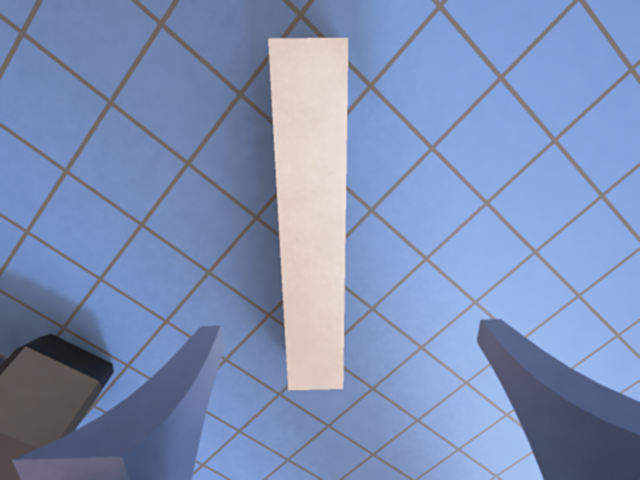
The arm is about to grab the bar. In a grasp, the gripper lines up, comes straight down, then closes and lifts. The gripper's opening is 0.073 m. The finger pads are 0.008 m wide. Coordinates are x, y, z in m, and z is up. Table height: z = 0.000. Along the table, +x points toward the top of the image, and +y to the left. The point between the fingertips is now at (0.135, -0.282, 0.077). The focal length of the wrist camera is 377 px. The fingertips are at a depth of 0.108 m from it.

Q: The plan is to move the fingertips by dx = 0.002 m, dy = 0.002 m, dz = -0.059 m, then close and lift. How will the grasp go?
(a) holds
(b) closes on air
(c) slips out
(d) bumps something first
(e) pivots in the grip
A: a

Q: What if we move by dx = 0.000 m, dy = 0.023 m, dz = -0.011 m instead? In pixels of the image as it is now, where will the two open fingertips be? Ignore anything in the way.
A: (155, 315) and (390, 310)

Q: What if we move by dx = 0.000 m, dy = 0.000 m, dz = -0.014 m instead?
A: (232, 309) and (461, 304)
